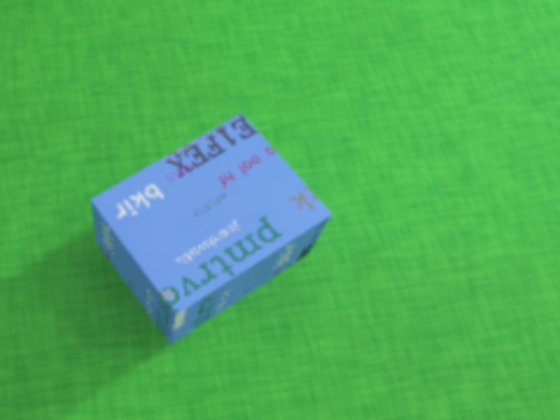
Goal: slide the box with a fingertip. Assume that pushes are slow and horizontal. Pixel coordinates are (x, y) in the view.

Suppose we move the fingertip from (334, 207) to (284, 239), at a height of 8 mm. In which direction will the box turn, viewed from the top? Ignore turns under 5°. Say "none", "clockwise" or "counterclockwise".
clockwise

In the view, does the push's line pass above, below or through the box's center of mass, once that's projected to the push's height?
Below it

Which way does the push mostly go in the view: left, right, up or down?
left
